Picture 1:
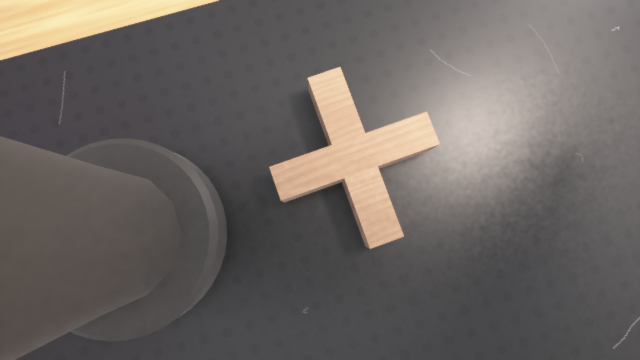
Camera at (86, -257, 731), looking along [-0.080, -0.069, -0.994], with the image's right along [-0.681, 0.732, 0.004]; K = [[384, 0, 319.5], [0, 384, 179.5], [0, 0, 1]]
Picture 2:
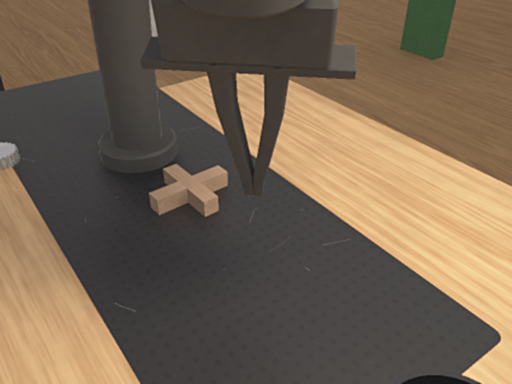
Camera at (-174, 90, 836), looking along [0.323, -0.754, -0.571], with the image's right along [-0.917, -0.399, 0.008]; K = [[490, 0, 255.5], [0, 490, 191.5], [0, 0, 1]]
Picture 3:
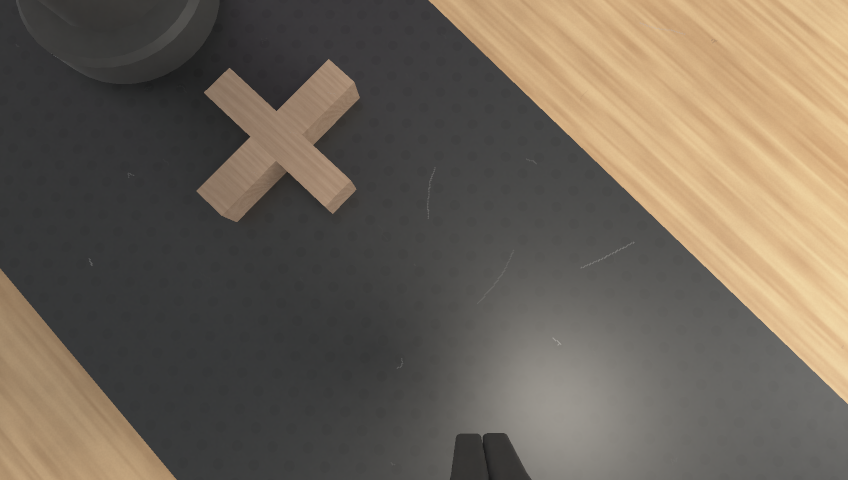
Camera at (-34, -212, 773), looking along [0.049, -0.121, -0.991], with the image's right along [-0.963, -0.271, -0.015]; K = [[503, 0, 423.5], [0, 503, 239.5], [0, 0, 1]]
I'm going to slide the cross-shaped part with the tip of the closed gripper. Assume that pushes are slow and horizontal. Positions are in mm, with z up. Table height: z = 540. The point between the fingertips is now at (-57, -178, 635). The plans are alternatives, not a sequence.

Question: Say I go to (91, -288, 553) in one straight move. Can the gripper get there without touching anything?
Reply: No.

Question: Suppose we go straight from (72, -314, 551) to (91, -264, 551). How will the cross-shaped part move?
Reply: It slides, and turns counterclockwise by about 40° (seen from above).

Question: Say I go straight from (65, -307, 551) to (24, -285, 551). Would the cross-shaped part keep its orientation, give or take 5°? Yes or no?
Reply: No

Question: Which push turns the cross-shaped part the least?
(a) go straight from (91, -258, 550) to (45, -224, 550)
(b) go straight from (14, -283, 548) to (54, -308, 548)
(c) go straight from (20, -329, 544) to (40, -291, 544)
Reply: (c)

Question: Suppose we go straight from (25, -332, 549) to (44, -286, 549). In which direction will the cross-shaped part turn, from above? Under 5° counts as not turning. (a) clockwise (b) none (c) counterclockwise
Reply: b

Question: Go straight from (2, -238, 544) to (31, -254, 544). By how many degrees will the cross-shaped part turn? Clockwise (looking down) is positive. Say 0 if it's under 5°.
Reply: 0

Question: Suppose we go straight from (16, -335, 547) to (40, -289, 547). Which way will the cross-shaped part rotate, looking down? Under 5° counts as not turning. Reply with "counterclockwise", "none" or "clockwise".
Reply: none

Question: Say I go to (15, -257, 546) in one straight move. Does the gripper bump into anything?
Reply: Yes

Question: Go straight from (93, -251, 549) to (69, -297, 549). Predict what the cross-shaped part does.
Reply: It slides, and turns clockwise by about 40° (seen from above).

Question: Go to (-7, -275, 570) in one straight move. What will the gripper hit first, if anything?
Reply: Nothing

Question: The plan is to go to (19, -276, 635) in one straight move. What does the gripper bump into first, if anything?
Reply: Nothing

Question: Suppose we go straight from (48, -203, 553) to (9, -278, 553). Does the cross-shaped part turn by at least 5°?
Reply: Yes

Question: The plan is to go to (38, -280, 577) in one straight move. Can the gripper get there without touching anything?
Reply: Yes
